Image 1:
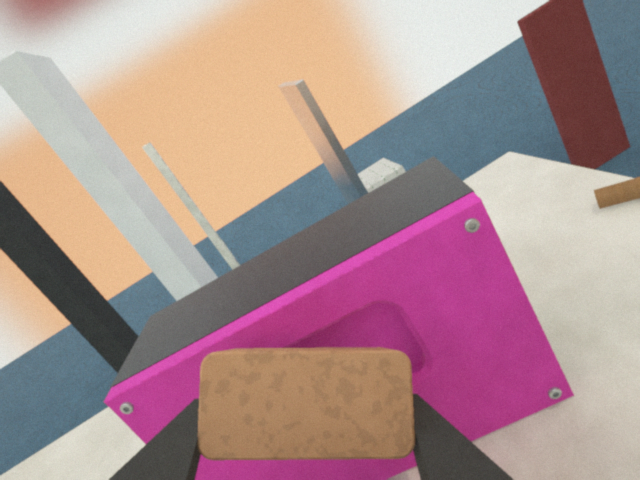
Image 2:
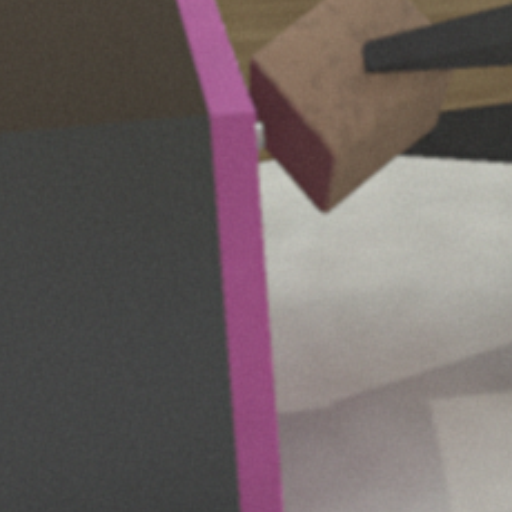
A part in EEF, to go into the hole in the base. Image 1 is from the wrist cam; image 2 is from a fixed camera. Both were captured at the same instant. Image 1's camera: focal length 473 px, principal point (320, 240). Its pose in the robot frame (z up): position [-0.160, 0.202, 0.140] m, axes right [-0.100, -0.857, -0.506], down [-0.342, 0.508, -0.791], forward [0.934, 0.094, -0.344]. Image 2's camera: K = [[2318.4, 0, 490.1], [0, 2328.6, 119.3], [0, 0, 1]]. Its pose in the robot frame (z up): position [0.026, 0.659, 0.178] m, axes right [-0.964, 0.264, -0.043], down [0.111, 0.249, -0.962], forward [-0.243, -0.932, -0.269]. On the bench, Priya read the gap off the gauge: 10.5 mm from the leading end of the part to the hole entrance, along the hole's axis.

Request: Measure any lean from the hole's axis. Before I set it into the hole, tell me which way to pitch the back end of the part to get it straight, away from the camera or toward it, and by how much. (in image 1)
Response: Away from the camera by 33.8°

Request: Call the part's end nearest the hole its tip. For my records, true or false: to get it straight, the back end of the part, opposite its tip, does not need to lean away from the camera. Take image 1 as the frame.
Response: False

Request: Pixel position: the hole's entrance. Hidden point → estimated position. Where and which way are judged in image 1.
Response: (332, 375)

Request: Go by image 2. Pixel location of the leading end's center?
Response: (288, 141)

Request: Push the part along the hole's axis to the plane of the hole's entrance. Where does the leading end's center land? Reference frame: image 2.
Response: (233, 146)

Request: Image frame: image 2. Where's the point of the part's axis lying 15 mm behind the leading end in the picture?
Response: (348, 92)

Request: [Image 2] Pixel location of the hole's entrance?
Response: (233, 173)

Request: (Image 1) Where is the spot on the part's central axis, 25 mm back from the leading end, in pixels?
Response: (306, 401)

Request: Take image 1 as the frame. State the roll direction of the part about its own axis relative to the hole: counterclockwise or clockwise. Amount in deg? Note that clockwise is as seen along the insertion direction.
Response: clockwise, 30.5°

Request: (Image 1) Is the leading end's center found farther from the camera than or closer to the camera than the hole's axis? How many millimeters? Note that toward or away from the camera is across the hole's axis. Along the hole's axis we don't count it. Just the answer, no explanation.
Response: closer, 3.6 mm

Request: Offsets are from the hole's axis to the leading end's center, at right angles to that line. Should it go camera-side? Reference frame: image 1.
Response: No.

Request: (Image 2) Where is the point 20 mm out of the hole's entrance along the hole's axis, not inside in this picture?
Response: (337, 163)

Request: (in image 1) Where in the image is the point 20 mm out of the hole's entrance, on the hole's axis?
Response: (337, 421)

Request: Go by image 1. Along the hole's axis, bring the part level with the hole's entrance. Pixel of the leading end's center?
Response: (308, 368)

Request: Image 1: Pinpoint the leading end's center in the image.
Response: (308, 390)

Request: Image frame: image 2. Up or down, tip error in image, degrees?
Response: Down 33.0°
